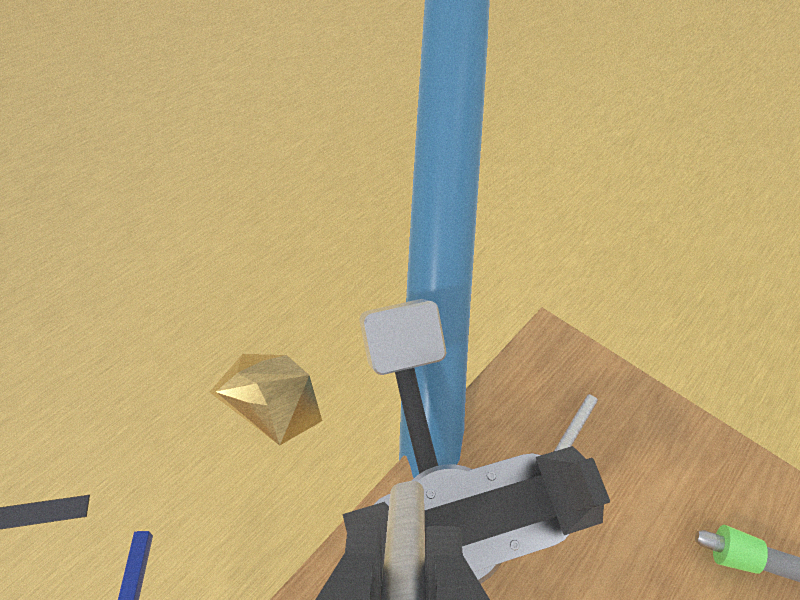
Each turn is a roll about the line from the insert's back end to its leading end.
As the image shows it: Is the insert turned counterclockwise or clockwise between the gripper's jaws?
Counterclockwise

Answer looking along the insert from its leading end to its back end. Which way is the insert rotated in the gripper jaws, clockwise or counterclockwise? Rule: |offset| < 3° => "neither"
Clockwise
